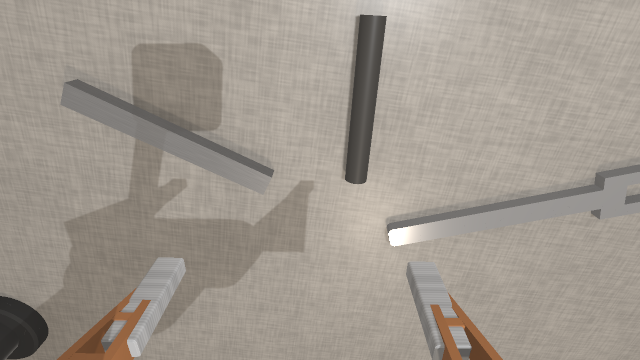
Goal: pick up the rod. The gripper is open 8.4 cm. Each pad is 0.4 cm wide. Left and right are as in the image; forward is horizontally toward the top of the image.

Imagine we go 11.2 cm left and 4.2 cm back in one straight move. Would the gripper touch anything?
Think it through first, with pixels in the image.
Path of the gripper's tip: (295, 266) to (42, 339)
Height above the table: 20.2 cm to 20.2 cm
Nothing is in the way.
Answer: No
